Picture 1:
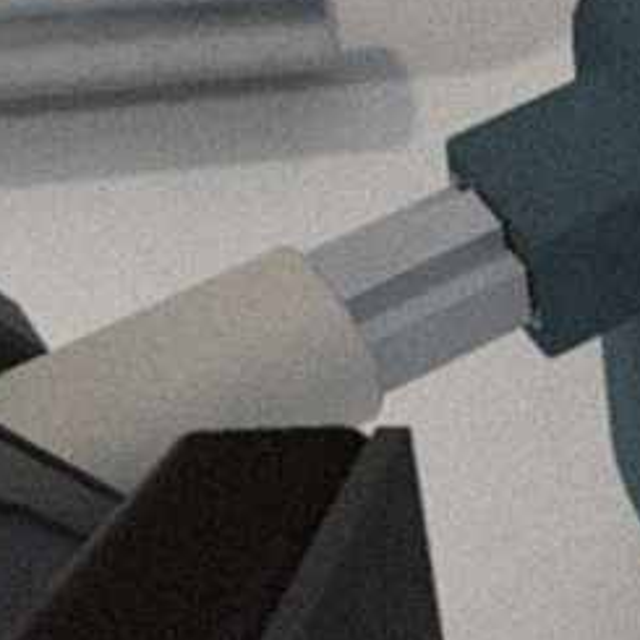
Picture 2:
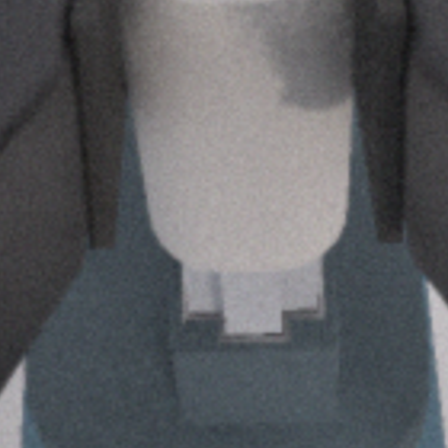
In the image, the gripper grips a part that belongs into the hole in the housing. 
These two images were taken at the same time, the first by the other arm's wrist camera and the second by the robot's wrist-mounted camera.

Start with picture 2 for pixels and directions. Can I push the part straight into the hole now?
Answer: Yes. It's lined up and straight, so guide it straight in.
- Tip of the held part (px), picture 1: [494, 252]
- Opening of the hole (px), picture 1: [496, 251]
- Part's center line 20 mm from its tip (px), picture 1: [279, 355]
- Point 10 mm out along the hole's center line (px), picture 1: [390, 302]
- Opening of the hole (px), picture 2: [251, 278]
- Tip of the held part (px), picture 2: [251, 277]
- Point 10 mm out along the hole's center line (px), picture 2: [249, 230]
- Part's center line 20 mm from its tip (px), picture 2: [245, 177]
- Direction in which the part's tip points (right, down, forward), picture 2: [0.10, 0.60, 0.79]
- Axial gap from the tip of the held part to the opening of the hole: 0.2 mm
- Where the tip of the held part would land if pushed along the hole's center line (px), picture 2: [251, 278]
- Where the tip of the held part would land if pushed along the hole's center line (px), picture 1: [496, 251]
